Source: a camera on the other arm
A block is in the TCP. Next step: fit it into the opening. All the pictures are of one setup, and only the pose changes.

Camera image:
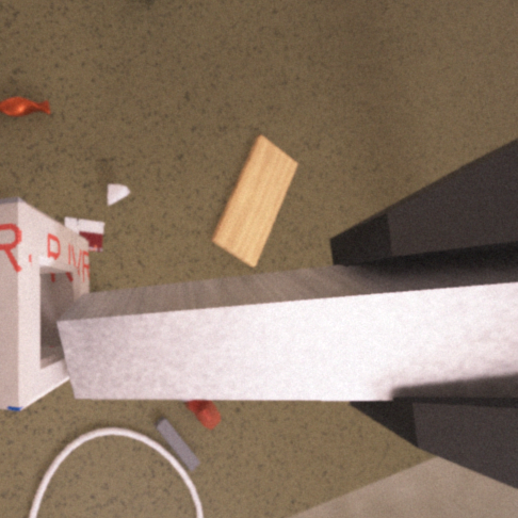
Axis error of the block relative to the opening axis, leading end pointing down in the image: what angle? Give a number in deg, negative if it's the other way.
+5
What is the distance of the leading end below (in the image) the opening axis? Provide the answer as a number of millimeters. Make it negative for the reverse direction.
+6
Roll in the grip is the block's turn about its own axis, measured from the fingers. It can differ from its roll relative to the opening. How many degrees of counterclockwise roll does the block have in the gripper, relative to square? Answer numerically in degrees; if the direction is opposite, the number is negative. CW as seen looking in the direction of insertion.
+19
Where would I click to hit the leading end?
(77, 342)
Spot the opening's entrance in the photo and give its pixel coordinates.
(63, 310)

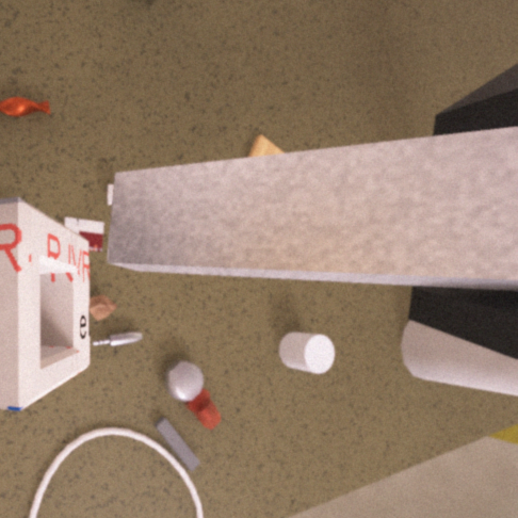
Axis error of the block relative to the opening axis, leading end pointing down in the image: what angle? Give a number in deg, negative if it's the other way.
-5
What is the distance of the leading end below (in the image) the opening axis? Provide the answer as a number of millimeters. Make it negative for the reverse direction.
-14
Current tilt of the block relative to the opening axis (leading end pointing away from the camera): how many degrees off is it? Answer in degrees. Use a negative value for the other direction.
+11
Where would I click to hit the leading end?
(126, 227)
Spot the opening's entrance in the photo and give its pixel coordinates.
(63, 310)

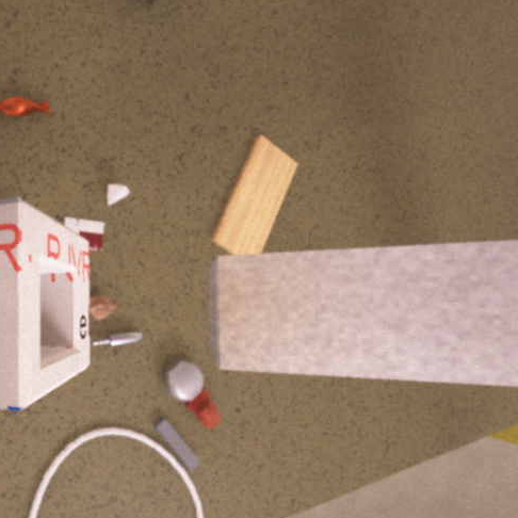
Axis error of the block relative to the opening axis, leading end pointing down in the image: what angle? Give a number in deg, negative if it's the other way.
0
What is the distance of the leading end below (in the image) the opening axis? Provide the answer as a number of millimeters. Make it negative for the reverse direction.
0
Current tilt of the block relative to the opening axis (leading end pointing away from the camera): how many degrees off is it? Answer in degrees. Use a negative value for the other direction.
0
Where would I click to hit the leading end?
(212, 310)
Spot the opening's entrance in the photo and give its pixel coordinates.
(63, 310)

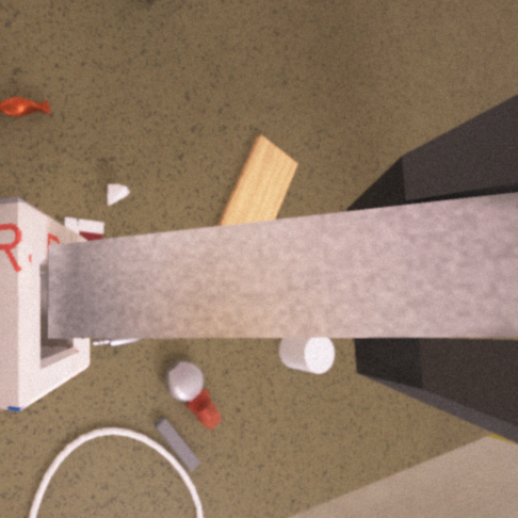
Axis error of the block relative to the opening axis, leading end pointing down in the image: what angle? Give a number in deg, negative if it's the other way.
+2
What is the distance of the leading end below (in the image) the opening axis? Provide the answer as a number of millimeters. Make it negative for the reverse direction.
-2
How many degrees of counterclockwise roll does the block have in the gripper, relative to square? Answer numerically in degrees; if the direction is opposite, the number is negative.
0
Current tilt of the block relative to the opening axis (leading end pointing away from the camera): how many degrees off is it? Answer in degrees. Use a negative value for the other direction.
0
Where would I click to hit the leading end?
(65, 297)
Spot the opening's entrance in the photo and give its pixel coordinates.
(63, 310)

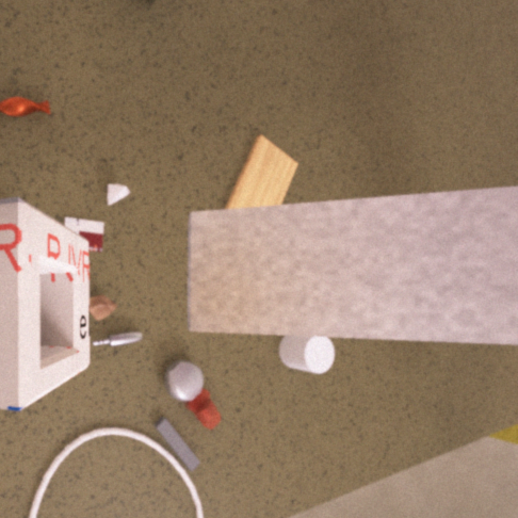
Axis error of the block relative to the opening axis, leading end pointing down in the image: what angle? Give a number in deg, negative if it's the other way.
-1
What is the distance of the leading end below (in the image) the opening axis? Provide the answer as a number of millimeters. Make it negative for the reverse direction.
-5
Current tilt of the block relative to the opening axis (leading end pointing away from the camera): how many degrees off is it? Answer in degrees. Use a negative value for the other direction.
0
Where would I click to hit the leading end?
(188, 276)
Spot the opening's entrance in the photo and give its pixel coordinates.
(63, 310)
